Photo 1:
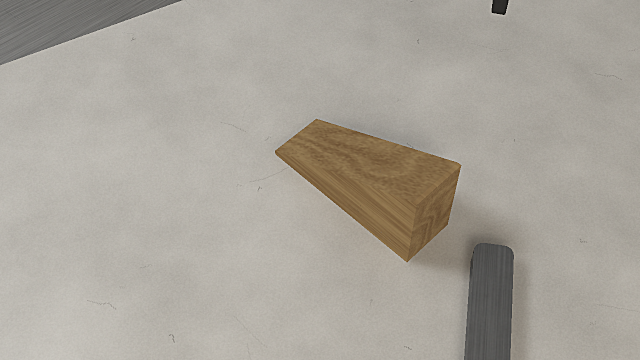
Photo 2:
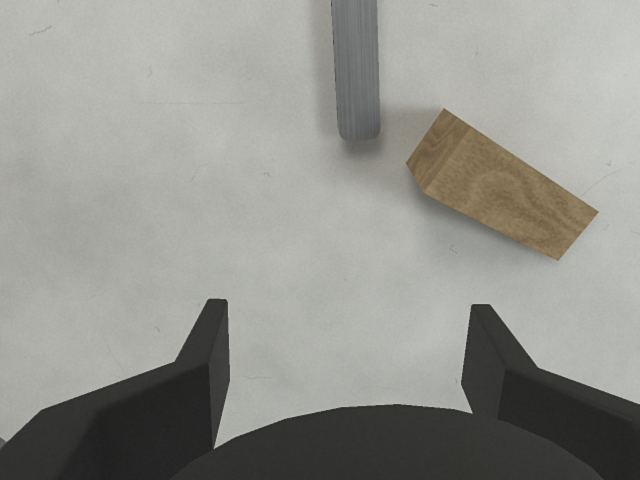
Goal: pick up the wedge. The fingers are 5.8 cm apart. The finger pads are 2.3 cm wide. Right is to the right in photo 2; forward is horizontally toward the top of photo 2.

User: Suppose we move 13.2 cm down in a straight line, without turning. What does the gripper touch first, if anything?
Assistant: The wedge
